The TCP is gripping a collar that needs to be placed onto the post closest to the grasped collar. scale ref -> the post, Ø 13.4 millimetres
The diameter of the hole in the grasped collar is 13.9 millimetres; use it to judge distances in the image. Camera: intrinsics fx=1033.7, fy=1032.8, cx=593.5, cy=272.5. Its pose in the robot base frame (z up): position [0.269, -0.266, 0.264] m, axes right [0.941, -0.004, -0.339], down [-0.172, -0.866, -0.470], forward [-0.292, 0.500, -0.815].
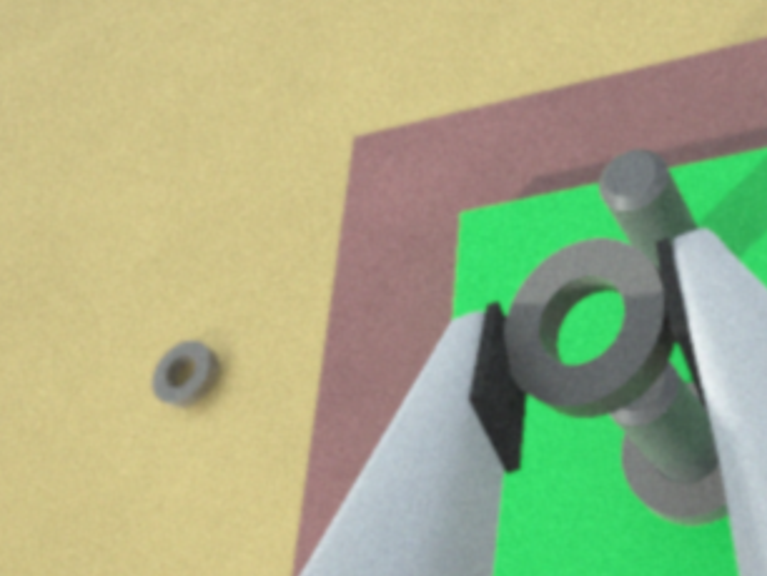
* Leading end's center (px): (598, 334)
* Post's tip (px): (635, 382)
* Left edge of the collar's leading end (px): (523, 351)
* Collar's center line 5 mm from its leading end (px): (583, 321)
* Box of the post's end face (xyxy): [607, 354, 664, 410]
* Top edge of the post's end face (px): (634, 355)
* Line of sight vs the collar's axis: 36°
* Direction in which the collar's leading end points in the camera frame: [0.46, 0.42, 0.78]
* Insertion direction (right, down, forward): [0.34, 0.47, 0.82]
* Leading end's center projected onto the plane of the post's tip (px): (634, 378)
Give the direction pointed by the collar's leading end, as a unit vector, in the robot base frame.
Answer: [0.13, 0.02, -0.99]
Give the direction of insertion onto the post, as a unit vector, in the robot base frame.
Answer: [0.00, 0.00, -1.00]
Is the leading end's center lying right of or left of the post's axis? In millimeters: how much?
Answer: 0 mm
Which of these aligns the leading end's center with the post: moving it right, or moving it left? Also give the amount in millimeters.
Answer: 0 mm
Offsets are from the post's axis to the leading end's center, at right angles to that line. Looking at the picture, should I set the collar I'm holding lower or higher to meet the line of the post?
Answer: lower
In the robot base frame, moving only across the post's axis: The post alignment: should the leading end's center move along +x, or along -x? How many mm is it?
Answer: 0 mm
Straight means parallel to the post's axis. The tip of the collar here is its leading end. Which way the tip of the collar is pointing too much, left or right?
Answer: It points too much to the right.
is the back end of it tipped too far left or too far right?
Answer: left
